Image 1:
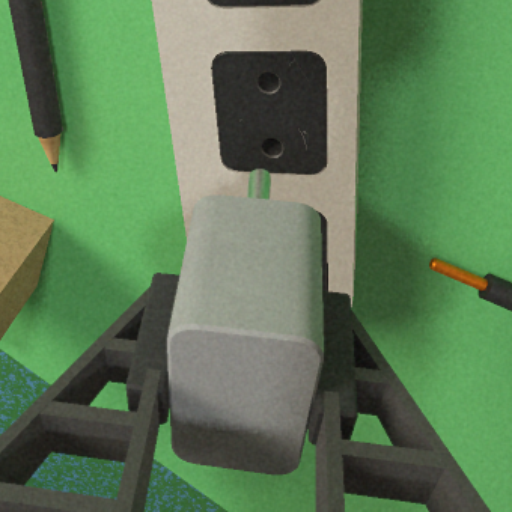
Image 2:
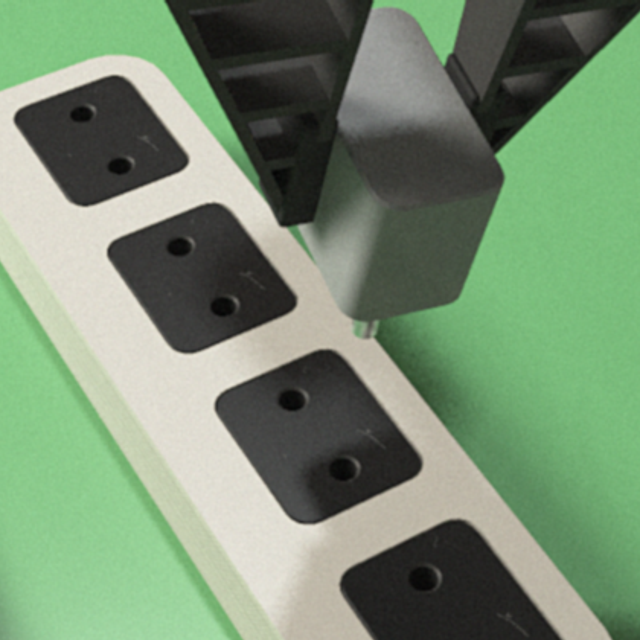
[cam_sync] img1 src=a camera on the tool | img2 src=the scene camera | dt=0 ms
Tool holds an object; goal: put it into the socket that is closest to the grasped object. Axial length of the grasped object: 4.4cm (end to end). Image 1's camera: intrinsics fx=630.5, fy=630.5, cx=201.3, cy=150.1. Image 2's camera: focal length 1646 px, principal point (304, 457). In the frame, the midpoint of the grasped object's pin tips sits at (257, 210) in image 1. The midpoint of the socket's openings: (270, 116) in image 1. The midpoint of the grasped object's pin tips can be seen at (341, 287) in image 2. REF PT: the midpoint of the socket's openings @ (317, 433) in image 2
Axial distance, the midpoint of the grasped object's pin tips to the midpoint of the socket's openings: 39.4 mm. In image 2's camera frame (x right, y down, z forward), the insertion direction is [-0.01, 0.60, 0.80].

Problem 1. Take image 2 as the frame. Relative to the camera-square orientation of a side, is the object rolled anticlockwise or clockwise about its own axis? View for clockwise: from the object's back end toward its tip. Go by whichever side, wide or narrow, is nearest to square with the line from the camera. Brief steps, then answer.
Across its tip, its midline runs from (330, 289) to (352, 285)
Square to the camera, that would run from (329, 284) to (353, 291)
So it's rolled about 35° anticlockwise
Answer: anticlockwise

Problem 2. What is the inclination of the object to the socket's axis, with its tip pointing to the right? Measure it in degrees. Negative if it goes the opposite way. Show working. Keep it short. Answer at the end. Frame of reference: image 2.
Tip at (341, 287)
30 mm back along its center line: (376, 166)
If it were straight, that would be at (346, 156)
The difference has a component of 30.6 px to the right
At about 6.44 px/mm, that's 30.6 / 6.44 = 4.8 mm
Its back end leans asin(4.8 / 30) = 9° that way, so its tip points to the left
Answer: -9

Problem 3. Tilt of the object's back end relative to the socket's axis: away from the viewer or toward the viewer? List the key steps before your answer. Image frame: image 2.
If it were straight, the object would be seen about 43° from end-on
It's seen about 41° from end-on
Its back end leans 43 - 41 = 2° toward the viewer, so its tip points away from the viewer
Answer: toward

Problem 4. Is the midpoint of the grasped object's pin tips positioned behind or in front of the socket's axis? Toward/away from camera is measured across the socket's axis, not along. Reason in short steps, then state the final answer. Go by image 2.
Image 2: tip at (341, 287), socket at (317, 433)
Image 1: tip at (257, 210), socket at (270, 116)
Let g be the gap along the axis, d the offset away from image 2's camera, and s the offset to the right in image 2
s ≈ 3.6 mm
In image 2 it looks 24.9 mm out along the axis: 0.61 g + 0.79 d - 0.01 s = 24.9
In image 1 it looks 19.2 mm out along the axis: 0.49 g - 0.85 d + 0.19 s = 19.2
Solving: g = 39.6 mm, d = 1.0 mm
Answer: behind

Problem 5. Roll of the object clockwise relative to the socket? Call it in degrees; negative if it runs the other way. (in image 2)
8

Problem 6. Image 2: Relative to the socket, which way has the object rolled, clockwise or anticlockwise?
clockwise
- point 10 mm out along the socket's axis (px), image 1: (263, 135)
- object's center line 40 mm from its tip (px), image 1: (240, 387)
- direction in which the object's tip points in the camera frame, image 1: [0.13, -0.62, 0.77]
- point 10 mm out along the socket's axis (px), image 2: (318, 400)
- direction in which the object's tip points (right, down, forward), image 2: [-0.16, 0.54, 0.82]
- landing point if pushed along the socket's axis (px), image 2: (336, 429)
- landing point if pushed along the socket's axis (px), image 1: (284, 120)
